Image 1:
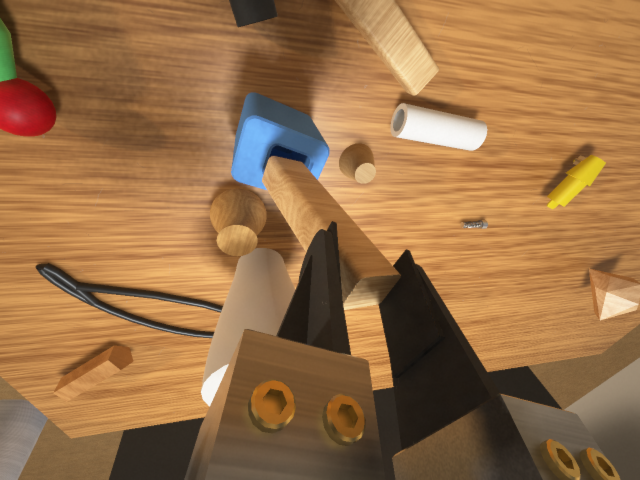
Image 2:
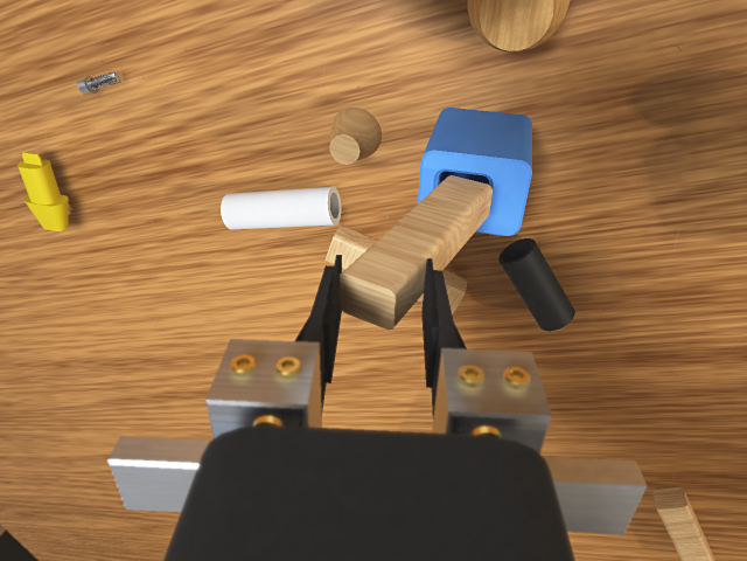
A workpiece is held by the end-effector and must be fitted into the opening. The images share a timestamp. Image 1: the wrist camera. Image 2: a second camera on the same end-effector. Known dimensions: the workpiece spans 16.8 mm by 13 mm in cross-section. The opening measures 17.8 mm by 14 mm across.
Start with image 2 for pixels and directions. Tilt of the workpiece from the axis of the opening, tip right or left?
Right

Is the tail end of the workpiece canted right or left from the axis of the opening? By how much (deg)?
Left, 17 deg

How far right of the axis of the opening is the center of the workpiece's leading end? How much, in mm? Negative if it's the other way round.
2.2

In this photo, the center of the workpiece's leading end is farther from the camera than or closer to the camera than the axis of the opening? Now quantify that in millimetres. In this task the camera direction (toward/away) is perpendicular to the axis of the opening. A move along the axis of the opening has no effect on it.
Closer, 1.6 mm

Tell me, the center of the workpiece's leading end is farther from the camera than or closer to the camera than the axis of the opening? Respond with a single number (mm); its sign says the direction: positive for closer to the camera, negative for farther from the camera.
1.6

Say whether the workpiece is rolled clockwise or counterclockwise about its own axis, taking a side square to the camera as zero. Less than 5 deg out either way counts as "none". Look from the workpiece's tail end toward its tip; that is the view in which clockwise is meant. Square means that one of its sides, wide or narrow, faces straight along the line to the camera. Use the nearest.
Counterclockwise
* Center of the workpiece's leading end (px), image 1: (283, 172)
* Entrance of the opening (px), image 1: (288, 166)
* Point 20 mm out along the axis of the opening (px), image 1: (293, 187)
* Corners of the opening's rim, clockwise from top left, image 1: (273, 144), (312, 158), (301, 186), (263, 174)
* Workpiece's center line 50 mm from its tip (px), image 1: (340, 250)
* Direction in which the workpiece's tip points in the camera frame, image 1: [-0.45, -0.64, 0.62]
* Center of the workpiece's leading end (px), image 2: (467, 197)
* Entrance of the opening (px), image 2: (461, 193)
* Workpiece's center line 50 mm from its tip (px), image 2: (398, 268)
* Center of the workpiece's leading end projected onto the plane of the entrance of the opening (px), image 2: (469, 190)
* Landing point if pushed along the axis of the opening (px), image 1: (282, 168)

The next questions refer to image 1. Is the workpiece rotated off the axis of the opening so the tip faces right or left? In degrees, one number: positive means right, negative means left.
-14

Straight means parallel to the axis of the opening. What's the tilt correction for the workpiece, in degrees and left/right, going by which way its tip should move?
14° right
